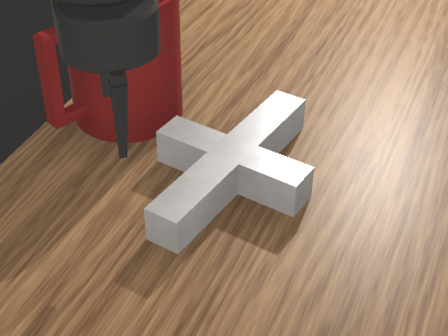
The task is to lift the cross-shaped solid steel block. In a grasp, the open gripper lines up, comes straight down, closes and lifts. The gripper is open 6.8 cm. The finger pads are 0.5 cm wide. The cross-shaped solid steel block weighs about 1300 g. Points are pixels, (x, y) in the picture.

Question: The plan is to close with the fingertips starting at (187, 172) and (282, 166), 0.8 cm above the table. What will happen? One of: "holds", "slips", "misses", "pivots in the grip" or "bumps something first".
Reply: holds
